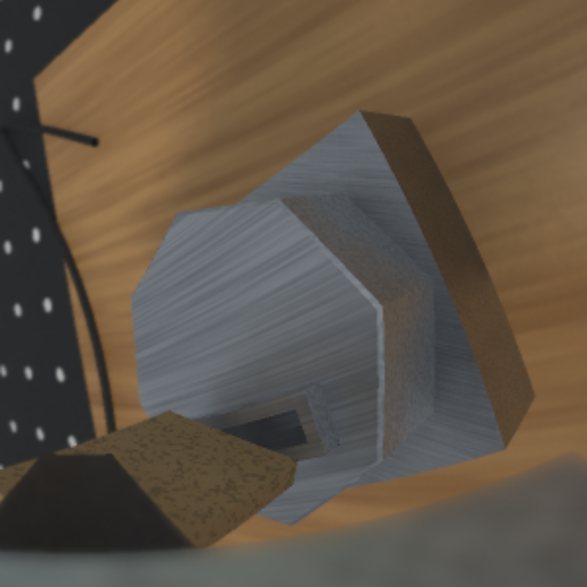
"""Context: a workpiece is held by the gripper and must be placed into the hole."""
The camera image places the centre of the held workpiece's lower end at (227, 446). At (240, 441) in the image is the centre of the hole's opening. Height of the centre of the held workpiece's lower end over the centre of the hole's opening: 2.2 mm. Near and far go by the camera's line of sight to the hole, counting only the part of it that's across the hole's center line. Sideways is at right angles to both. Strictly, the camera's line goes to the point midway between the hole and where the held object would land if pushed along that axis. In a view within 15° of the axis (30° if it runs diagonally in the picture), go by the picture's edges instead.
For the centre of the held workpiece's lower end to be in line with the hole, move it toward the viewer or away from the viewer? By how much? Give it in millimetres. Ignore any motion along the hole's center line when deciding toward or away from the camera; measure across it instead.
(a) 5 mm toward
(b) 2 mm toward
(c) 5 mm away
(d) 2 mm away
b
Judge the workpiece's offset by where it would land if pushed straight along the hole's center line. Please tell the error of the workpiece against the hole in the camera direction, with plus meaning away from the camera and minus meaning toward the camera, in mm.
+2 mm
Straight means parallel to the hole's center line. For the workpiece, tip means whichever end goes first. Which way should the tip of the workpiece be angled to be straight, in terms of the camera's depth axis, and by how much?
Toward the camera, 7°
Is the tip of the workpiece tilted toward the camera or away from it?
away
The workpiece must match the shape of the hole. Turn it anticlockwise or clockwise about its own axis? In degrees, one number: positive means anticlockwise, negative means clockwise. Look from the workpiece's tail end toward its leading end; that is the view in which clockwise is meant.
+32
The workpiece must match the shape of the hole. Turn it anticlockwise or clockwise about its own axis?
anticlockwise
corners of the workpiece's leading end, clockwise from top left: (170, 410), (298, 459), (293, 484), (167, 432)
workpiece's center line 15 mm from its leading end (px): (181, 471)
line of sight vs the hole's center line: 47°
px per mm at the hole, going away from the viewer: 3.3
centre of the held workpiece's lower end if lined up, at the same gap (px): (232, 444)
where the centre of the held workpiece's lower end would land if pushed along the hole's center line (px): (235, 442)
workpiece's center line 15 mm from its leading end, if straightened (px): (174, 471)
